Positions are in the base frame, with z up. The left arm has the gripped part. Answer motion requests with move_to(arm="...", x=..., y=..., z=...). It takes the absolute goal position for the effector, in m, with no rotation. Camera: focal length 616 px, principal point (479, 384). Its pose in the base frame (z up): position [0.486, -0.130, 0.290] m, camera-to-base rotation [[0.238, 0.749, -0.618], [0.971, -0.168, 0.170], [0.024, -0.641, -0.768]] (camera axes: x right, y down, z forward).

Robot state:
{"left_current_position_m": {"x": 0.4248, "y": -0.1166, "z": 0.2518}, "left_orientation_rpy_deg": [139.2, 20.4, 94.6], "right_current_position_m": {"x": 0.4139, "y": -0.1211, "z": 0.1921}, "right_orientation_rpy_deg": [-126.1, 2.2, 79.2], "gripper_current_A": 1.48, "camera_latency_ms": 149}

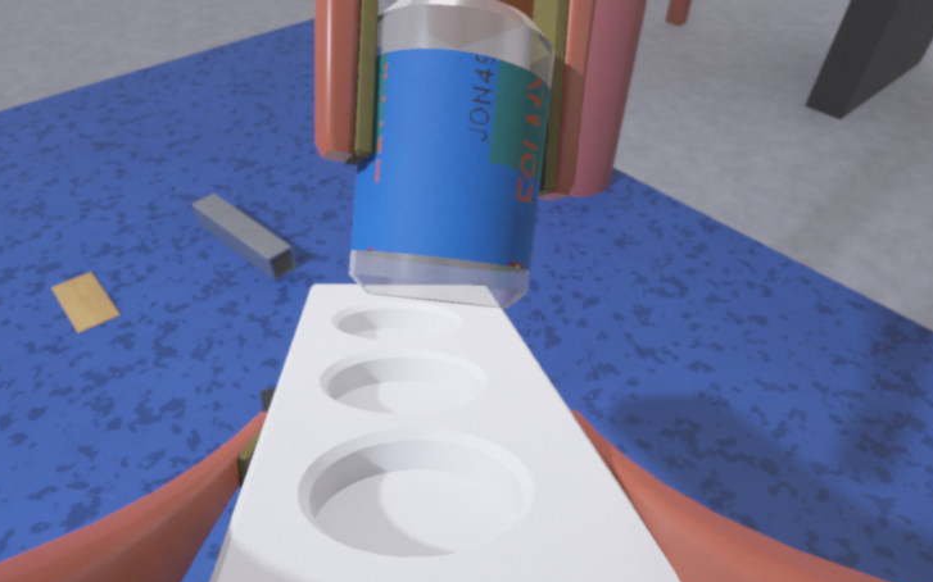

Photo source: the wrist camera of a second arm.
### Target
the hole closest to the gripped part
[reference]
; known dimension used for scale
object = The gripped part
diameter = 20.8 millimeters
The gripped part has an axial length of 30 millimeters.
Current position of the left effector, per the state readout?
{"x": 0.4248, "y": -0.1166, "z": 0.2518}
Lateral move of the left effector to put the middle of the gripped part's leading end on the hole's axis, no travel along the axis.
move_to(arm="left", x=0.4251, y=-0.1188, z=0.2523)
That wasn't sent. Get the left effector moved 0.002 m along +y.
move_to(arm="left", x=0.4248, y=-0.1146, z=0.2518)
